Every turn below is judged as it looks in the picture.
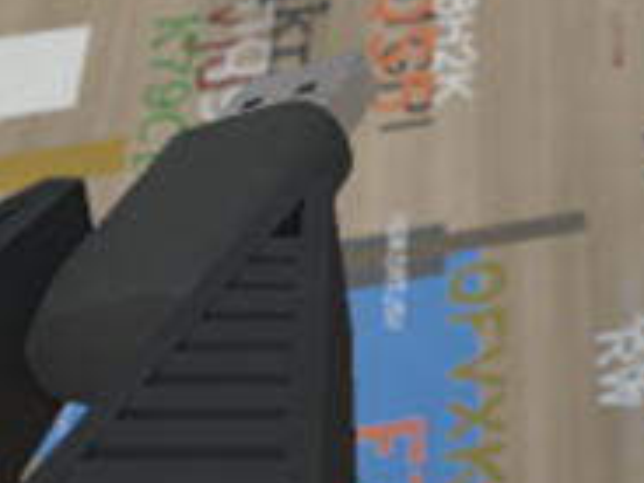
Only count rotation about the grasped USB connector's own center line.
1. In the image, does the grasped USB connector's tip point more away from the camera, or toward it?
away
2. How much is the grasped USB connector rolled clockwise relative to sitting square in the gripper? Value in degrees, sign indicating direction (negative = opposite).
-17
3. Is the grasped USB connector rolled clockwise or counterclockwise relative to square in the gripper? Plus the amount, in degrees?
17° counterclockwise
